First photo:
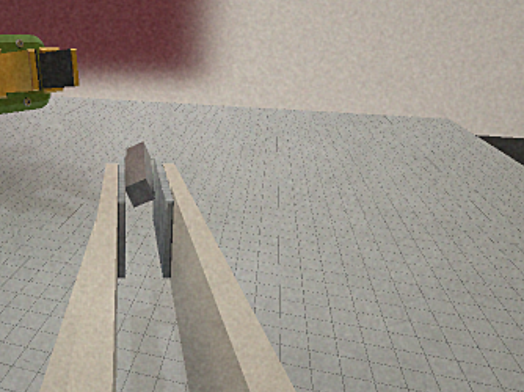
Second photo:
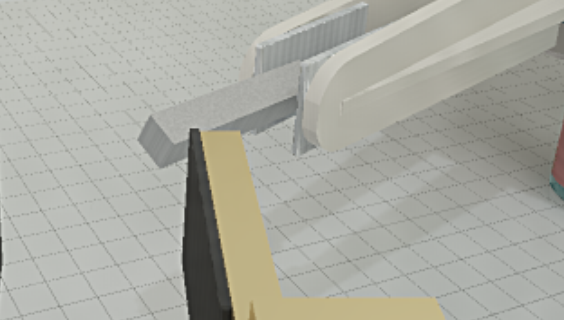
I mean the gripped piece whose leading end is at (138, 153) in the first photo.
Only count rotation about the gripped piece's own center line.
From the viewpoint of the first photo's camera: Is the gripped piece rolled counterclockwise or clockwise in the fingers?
Counterclockwise
